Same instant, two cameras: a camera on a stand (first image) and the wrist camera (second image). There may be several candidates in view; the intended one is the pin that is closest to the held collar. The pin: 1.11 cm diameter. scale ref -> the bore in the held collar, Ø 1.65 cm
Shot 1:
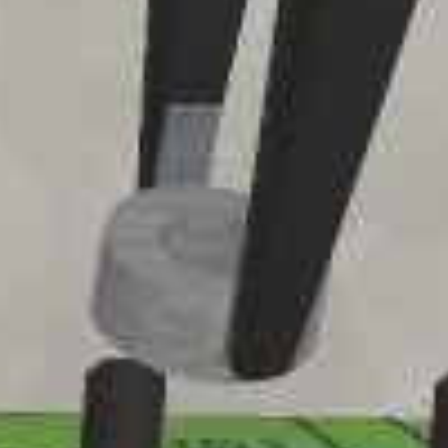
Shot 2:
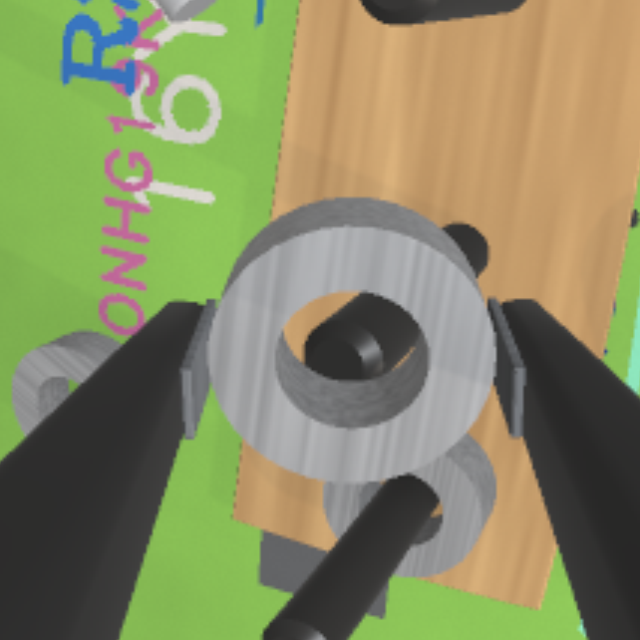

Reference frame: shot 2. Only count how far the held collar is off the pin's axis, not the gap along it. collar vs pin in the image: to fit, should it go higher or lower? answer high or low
low
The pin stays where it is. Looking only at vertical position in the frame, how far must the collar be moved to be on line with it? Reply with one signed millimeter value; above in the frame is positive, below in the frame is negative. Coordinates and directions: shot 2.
-8.7 mm
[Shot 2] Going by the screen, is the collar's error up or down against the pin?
The error is up on the screen.
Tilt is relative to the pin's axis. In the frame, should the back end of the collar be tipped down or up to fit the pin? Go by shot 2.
up
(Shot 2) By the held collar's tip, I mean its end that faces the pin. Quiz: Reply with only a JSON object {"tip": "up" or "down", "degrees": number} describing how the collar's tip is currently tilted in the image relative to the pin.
{"tip": "up", "degrees": 3}
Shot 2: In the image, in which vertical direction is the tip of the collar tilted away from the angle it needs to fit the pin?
Up
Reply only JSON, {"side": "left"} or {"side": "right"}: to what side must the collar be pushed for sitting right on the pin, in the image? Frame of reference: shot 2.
{"side": "left"}
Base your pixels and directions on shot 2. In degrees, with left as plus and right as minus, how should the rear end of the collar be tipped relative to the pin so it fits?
+21°
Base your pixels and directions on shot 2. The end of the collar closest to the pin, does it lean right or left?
It leans left.
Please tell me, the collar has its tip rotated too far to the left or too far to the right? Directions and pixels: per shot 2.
Too far to the left.
